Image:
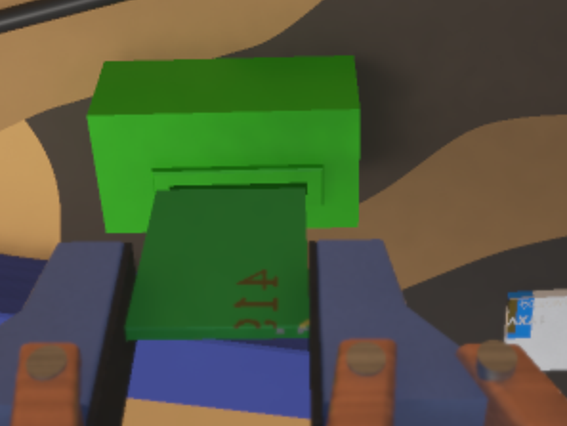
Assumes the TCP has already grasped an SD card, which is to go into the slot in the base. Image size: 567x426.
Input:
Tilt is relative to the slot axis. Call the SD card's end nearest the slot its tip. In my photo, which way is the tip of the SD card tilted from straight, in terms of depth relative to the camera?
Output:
Away from the camera
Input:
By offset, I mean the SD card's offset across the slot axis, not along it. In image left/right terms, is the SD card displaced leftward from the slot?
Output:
Yes
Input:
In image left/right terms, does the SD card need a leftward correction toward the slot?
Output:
No
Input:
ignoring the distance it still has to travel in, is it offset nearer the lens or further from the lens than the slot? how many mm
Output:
nearer the lens, 10.2 mm
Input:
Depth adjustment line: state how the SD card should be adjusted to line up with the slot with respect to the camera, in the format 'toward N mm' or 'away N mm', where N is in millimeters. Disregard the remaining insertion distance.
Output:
away 10.2 mm
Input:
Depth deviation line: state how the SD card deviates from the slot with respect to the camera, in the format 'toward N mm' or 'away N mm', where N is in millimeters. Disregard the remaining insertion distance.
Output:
toward 10.2 mm
